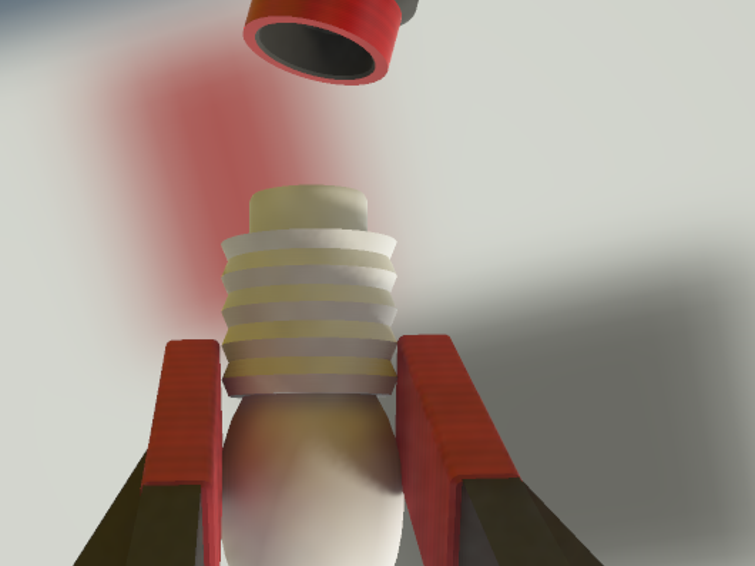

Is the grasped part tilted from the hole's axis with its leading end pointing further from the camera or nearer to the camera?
Nearer

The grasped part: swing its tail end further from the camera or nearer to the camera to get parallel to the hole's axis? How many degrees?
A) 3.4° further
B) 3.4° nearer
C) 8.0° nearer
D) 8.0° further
B

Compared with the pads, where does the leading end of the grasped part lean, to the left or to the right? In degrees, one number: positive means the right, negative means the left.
0.9

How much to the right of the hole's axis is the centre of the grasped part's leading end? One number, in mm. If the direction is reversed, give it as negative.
4

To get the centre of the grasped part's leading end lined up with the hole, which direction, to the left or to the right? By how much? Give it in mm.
Left, 4 mm
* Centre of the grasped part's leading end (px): (308, 196)
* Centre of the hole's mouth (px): (315, 52)
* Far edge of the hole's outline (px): (310, 73)
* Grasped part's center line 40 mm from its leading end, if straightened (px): (224, 508)
